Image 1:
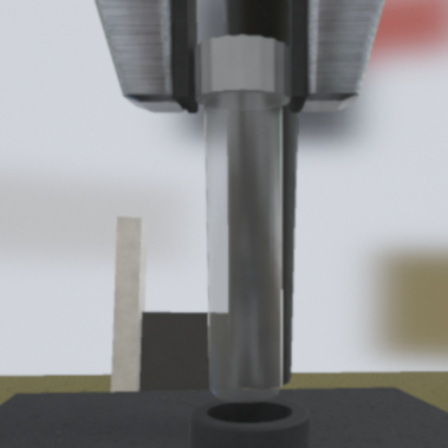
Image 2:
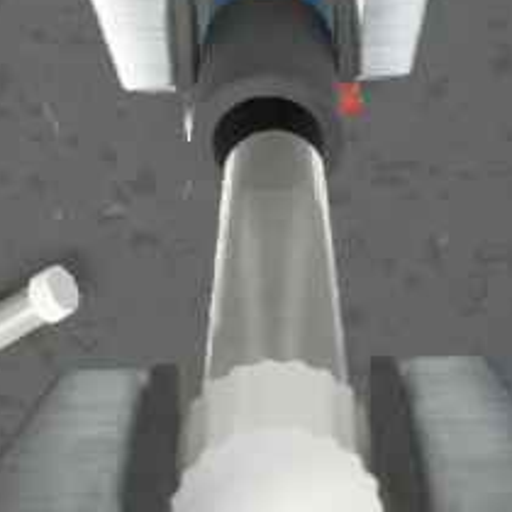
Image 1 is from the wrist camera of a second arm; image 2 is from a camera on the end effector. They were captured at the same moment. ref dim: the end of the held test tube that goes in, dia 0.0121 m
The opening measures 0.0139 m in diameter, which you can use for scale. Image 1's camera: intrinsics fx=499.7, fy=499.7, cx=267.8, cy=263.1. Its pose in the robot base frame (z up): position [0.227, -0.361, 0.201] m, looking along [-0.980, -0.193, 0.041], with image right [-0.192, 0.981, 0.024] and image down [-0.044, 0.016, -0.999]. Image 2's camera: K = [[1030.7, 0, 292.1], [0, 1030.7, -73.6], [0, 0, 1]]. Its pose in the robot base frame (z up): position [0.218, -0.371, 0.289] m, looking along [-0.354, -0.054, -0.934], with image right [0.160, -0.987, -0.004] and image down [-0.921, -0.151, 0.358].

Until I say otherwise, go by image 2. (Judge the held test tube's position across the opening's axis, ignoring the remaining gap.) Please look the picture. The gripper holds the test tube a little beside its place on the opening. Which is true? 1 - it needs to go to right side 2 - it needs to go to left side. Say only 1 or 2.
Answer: 2
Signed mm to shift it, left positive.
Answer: 0.8 mm
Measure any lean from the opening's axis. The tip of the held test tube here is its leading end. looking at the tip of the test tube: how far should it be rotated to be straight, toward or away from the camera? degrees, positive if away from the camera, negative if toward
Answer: -8°
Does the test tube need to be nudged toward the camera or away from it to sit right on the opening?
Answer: Toward it
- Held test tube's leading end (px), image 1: [246, 390]
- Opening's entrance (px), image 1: [249, 411]
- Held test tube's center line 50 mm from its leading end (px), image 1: [242, 79]
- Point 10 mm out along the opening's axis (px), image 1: [250, 349]
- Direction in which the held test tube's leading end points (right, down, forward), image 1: [0.01, 0.99, 0.11]
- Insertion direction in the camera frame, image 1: [0.00, 1.00, -0.04]
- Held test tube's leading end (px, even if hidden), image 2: [274, 173]
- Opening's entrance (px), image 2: [267, 144]
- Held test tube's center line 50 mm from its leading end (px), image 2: [276, 475]
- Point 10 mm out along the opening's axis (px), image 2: [267, 193]
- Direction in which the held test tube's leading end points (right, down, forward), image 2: [-0.02, -0.22, 0.98]
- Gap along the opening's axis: 2.8 mm
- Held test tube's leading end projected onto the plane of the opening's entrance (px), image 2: [274, 160]
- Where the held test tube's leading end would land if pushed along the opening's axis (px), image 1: [246, 407]
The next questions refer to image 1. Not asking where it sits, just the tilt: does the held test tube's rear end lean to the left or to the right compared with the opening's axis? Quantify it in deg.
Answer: Left, 1°
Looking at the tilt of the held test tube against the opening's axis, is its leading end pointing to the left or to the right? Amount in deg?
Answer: Right, 1°
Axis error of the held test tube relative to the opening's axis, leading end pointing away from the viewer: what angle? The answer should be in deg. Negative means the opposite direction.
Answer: 8
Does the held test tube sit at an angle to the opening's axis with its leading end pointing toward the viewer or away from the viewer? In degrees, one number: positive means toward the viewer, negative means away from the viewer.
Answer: -8
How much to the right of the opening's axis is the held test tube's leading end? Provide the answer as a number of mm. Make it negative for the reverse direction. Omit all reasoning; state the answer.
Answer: -0.6
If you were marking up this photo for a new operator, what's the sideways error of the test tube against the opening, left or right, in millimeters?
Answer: Left, 0.6 mm
